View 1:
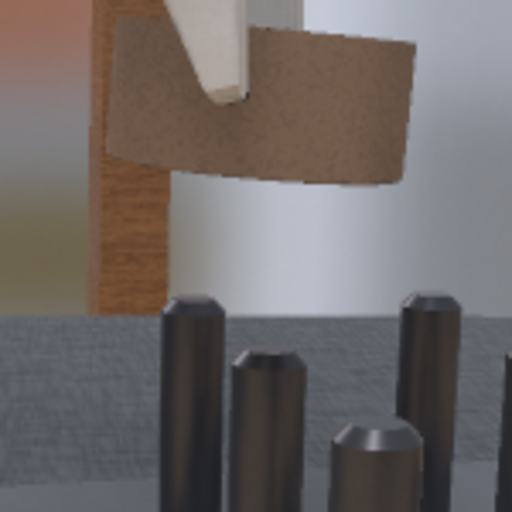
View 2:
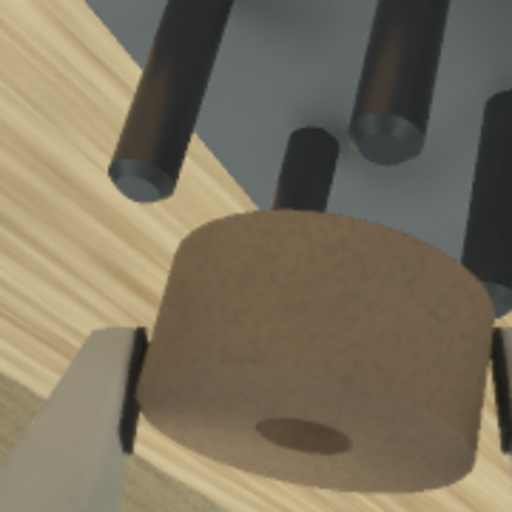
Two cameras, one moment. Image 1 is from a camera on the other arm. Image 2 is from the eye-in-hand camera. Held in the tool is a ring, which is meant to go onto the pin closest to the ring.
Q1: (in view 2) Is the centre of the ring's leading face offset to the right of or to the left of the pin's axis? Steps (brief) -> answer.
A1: Leading end at x=333, y=296, pin at x=383, y=149
Gap along the axis ≈ 27.1 mm
Pushed straight on, it lands at x=367, y=135
Its miss has a component of 18.3 px left
Scale that way ≈ 6.95 px/mm
Offset = 18.3 / 6.95 = 2.6 mm
=> Left
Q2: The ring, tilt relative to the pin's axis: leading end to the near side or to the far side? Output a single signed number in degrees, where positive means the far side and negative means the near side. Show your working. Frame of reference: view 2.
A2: If it were straight, the ring would be seen about 60° from end-on
It's seen about 64° from end-on
Its back end leans 64 - 60 = 4° to the far side, so its leading end points to the near side
=> -4
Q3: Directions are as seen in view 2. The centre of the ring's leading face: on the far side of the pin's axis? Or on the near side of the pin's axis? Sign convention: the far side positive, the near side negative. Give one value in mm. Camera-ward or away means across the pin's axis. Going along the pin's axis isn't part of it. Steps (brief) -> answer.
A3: View 2: leading end at x=333, y=296, pin at x=383, y=149
View 1: leading end at x=254, y=165, pin at x=269, y=349
Let g be the gap along the axis, d the offset away from view 2's camera, and s the offset to the right in view 2
s ≈ -2.6 mm
In view 2 it looks 19.9 mm out along the axis: 0.79 g + 0.62 d + 0.01 s = 19.9
In view 1 it looks -3.0 mm across the axis (right is positive): 0.97 d + 0.25 s = -3.0
Solving: g = 27.1 mm, d = -2.4 mm
=> -2.4
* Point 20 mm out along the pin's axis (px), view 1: x=273, y=213
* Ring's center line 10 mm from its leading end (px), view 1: x=260, y=95
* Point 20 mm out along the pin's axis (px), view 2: x=359, y=265
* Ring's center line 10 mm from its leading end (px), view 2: x=318, y=365
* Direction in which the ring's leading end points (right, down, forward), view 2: [0.18, -0.90, 0.41]
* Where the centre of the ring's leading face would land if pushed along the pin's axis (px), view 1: x=248, y=351
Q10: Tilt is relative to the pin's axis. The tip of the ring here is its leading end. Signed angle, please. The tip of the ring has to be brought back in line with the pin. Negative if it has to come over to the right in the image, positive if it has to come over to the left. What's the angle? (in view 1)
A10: -3°
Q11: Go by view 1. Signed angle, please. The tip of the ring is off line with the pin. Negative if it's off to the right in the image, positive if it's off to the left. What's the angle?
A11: 3°
